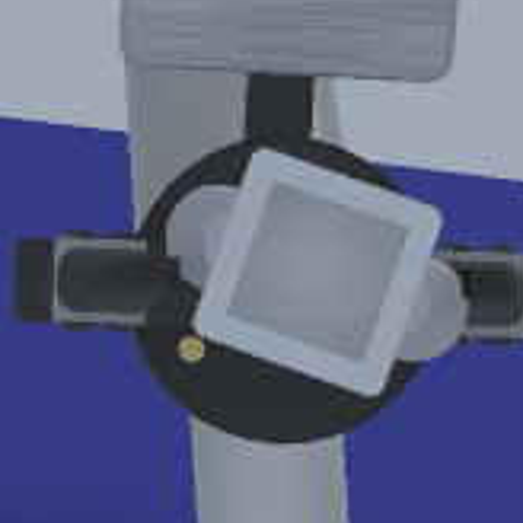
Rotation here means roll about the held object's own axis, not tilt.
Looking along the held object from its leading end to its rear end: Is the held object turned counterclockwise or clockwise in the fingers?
clockwise

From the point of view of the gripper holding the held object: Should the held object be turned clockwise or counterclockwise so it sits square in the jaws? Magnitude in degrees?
clockwise, 18 deg

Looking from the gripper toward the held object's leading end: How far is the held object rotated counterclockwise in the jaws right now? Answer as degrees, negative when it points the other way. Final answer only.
18

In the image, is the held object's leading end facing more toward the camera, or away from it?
toward
